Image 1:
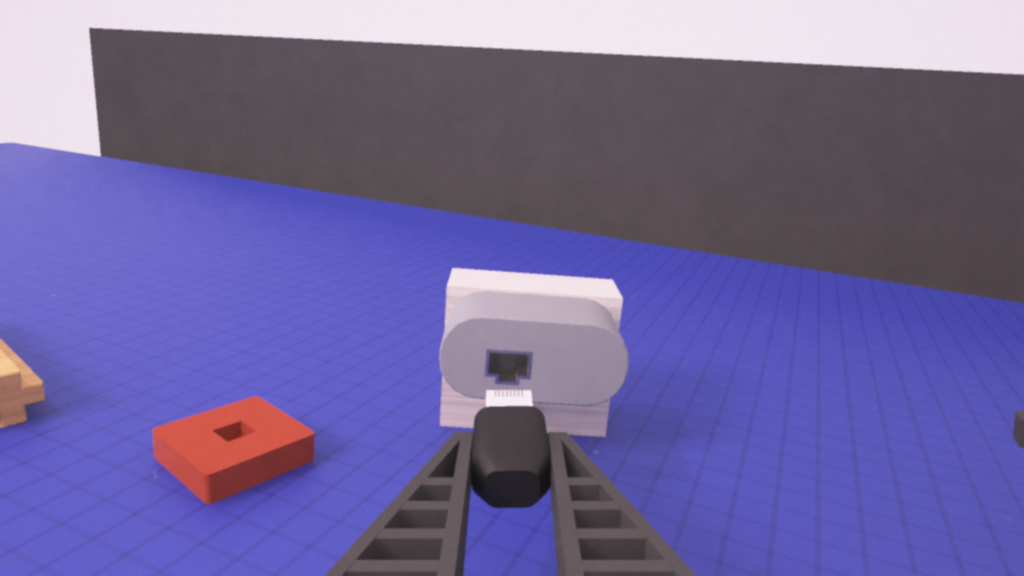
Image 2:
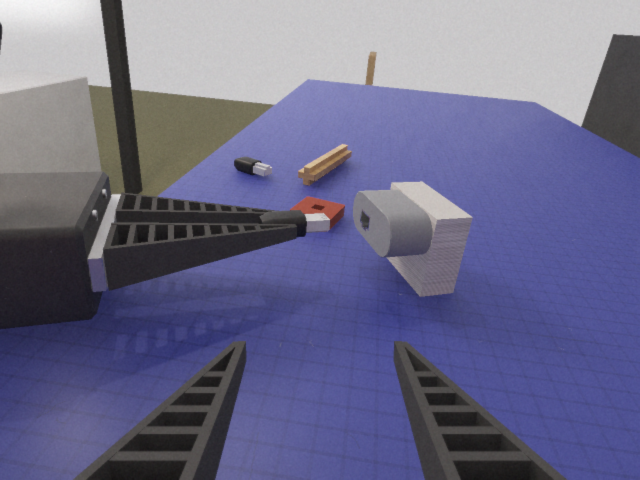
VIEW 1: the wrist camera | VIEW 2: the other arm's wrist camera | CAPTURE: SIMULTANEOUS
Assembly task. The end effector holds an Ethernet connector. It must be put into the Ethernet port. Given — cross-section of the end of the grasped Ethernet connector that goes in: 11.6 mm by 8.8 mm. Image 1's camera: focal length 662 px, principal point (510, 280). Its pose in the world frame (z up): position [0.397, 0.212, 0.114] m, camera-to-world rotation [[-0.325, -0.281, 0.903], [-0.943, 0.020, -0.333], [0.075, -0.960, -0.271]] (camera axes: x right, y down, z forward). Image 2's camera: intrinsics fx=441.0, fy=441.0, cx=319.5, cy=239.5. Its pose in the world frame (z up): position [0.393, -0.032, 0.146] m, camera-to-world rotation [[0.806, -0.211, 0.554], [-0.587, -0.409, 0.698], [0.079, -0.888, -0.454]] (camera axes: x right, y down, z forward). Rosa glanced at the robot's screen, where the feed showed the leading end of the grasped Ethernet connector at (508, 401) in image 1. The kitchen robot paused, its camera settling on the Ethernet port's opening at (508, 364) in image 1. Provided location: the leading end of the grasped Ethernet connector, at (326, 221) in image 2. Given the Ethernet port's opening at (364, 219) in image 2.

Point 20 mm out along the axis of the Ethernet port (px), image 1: (508, 393)
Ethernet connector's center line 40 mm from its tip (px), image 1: (511, 489)
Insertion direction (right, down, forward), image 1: [0.00, -0.27, 0.96]
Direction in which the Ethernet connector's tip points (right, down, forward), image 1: [-0.02, -0.27, 0.96]
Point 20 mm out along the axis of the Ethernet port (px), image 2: (334, 221)
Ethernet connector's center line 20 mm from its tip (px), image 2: (294, 223)
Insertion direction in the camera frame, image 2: [0.95, -0.07, 0.30]
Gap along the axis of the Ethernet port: 24.9 mm
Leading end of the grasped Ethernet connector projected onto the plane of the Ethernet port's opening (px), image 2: (365, 219)
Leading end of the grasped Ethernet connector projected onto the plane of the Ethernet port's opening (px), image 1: (508, 364)
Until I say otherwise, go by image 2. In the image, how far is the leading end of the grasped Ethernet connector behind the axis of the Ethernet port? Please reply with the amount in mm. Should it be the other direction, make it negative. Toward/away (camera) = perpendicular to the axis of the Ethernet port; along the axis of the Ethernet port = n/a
-0.1
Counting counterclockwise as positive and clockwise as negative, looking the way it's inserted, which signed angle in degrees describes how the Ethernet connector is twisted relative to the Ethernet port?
4°
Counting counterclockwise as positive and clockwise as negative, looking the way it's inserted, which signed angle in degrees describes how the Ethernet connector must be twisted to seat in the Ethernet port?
-4°
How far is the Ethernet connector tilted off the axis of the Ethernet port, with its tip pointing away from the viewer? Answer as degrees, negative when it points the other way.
1
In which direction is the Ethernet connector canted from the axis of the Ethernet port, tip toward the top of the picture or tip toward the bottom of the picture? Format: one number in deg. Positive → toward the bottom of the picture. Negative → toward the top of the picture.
0
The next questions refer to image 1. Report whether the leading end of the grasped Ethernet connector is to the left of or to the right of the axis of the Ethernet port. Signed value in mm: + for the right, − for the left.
0.1
